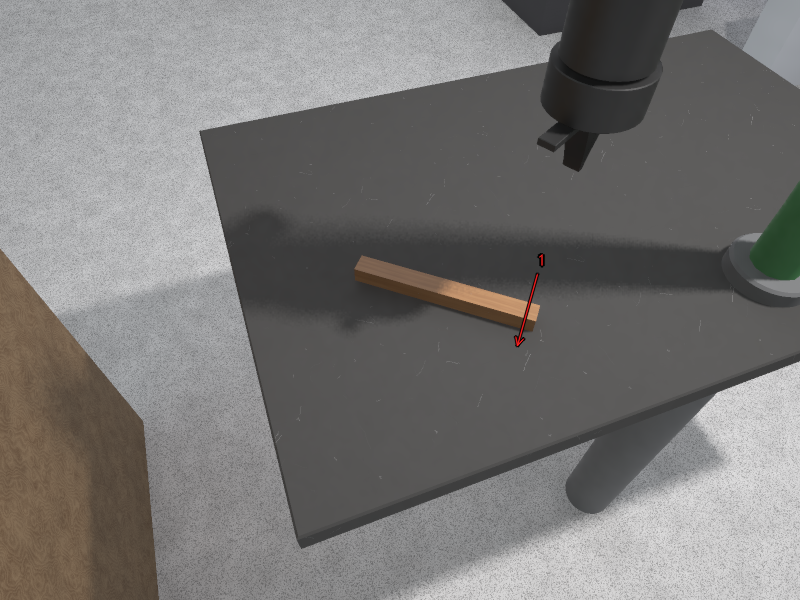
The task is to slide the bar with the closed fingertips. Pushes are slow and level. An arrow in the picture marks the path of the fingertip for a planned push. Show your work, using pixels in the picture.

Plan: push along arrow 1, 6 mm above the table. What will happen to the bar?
Center of mass: [444, 292]
Path: [537, 274] to [517, 345]
Looking along the push, its line passes 84 mm left of the center of mass.
Pushing on the left turns it clockwise.
Answer: It slides, and turns clockwise by about 25° (seen from above).
